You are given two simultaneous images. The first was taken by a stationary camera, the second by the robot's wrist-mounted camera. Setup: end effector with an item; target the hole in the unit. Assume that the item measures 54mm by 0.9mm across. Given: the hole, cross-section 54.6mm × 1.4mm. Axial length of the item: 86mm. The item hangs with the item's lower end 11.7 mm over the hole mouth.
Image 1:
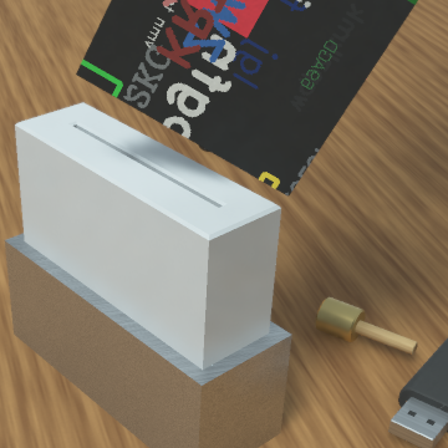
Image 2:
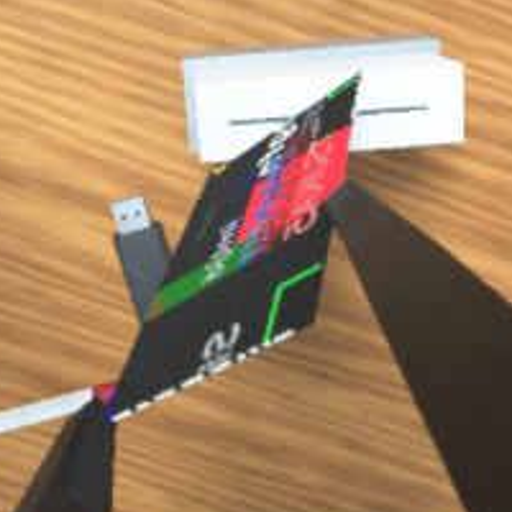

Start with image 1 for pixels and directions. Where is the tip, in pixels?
(183, 136)
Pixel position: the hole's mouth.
(142, 160)
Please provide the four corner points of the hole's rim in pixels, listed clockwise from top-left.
(73, 124), (78, 123), (220, 202), (216, 204)
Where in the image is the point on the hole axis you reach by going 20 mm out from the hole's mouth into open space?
(142, 80)
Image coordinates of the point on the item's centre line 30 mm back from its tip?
(251, 16)
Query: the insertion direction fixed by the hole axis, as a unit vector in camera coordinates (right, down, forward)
[-0.03, 0.82, 0.58]
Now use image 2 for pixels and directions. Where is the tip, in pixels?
(279, 127)
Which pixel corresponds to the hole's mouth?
(328, 116)
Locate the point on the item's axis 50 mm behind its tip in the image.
(238, 249)
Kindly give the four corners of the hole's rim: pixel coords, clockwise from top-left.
(232, 121), (424, 105), (424, 111), (232, 126)
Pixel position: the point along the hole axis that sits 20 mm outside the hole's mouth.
(340, 129)
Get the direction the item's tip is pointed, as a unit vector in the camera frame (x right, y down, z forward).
[0.25, -0.56, 0.79]
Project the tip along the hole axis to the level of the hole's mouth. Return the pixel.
(275, 120)
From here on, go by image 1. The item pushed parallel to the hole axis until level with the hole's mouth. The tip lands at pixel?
(182, 183)
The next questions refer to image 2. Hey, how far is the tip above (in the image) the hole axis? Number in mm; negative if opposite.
-1.2
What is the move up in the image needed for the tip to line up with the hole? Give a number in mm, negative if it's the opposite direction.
+1.2
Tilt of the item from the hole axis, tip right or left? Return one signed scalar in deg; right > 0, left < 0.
+14.6
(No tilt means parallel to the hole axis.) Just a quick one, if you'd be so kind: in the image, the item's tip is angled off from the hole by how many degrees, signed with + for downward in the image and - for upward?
-21.2°
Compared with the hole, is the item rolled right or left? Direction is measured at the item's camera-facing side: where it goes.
left
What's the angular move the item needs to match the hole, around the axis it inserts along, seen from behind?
37.6 degrees clockwise
